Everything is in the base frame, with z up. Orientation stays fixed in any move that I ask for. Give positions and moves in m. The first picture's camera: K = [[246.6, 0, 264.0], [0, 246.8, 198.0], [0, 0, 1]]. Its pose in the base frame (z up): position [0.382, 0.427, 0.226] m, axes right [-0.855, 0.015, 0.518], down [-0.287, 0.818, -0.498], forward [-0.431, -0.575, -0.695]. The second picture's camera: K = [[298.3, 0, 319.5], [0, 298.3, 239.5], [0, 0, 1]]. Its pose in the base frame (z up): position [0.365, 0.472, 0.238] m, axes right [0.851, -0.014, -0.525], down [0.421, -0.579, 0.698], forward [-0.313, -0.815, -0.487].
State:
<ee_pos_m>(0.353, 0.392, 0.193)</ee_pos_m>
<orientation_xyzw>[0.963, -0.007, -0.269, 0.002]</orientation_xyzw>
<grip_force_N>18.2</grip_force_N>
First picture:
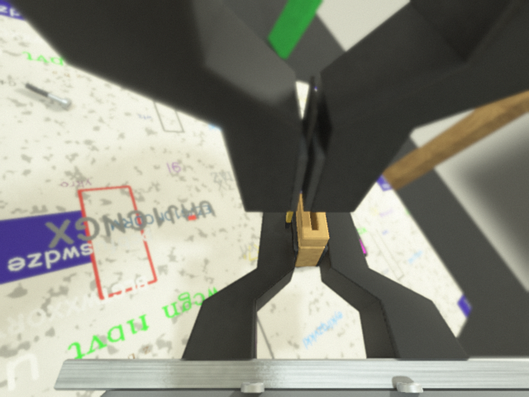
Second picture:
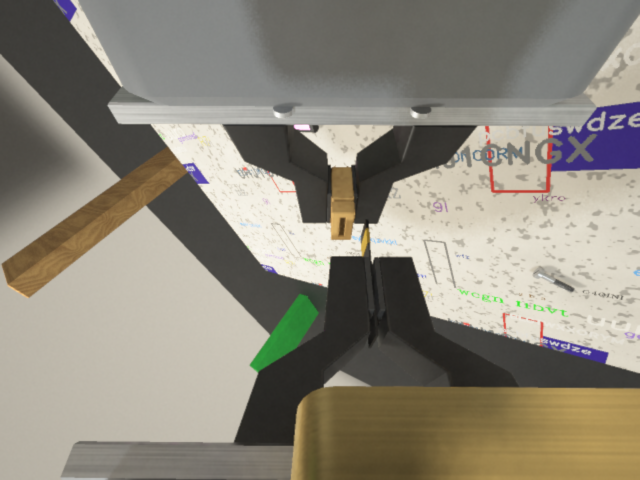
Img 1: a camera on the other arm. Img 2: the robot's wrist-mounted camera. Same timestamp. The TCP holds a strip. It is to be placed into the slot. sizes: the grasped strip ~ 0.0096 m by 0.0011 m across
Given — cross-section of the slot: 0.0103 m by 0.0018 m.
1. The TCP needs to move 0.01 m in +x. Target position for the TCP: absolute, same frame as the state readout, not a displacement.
(0.363, 0.392, 0.193)

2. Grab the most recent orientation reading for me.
[0.963, -0.007, -0.269, 0.002]
